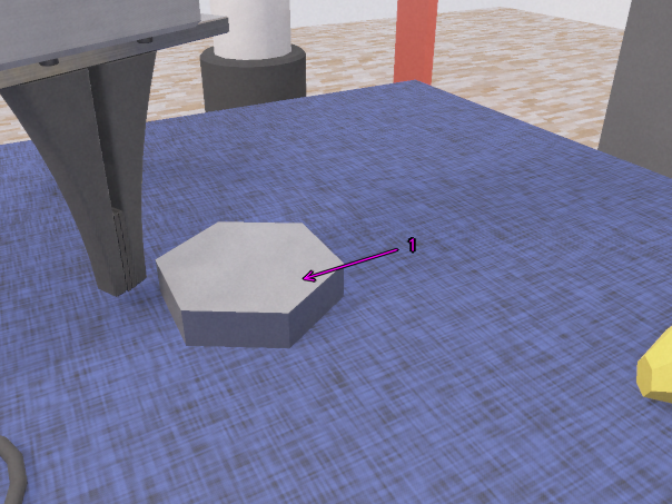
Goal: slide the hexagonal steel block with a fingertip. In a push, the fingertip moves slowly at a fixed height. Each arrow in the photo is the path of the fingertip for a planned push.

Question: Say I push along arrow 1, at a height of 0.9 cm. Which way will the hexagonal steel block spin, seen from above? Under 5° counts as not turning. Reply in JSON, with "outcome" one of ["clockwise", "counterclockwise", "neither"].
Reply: {"outcome": "clockwise"}
